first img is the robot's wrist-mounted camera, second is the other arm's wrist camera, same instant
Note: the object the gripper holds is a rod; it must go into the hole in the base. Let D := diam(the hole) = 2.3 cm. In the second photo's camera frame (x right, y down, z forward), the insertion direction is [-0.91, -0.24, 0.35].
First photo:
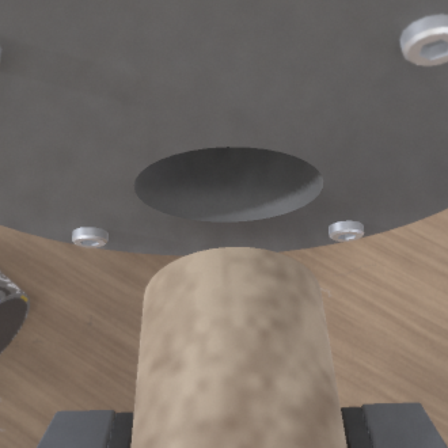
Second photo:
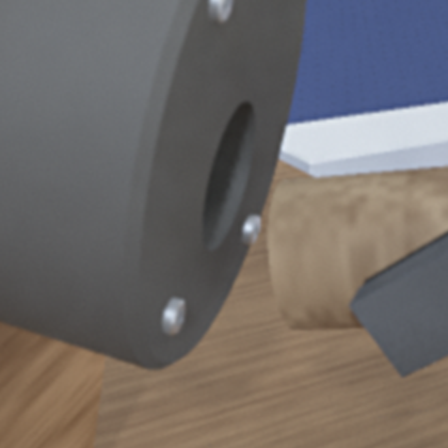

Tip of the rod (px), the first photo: (232,301)
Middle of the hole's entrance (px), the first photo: (228,189)
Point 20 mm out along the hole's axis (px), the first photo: (232,364)
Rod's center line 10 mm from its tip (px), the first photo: (235,377)
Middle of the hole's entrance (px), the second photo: (229,176)
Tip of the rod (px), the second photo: (291,254)
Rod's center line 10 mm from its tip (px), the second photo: (358,250)
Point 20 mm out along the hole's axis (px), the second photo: (361,209)
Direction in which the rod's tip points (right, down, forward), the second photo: [-0.90, 0.09, 0.43]
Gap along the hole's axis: 11 mm
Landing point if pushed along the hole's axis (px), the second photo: (220,235)
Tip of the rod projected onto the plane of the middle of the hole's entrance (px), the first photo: (230,217)

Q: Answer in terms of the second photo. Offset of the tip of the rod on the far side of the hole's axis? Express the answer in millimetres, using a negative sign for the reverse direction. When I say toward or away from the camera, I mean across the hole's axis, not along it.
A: 4

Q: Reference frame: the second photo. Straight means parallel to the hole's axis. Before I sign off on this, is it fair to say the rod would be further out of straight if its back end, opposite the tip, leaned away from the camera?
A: No

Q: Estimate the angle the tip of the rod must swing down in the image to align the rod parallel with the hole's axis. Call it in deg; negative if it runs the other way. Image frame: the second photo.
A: -18

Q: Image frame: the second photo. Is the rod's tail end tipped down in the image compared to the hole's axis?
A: No
